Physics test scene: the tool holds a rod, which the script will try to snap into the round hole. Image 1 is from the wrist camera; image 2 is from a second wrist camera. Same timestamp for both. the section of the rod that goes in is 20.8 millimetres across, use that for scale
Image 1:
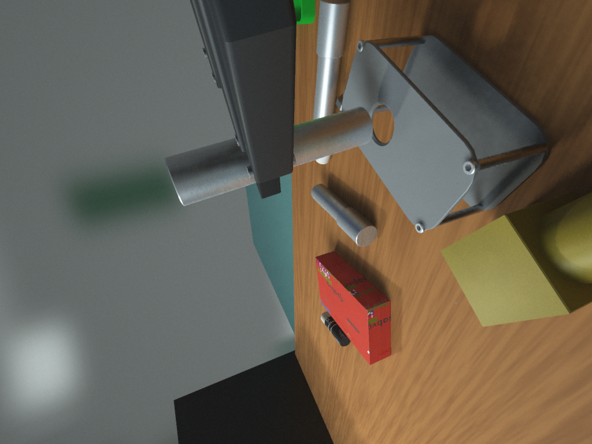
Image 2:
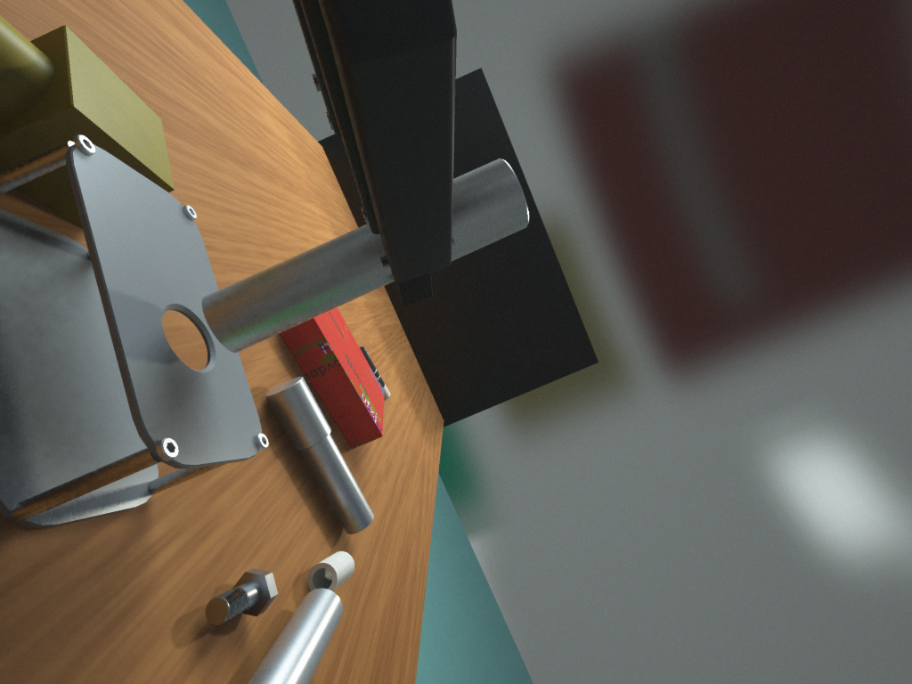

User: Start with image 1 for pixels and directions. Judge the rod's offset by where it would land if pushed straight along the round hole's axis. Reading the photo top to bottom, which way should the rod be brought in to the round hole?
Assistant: Toward the bottom
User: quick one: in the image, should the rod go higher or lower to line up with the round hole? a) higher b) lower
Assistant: b
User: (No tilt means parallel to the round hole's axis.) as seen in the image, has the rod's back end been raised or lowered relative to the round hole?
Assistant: it's been lowered.
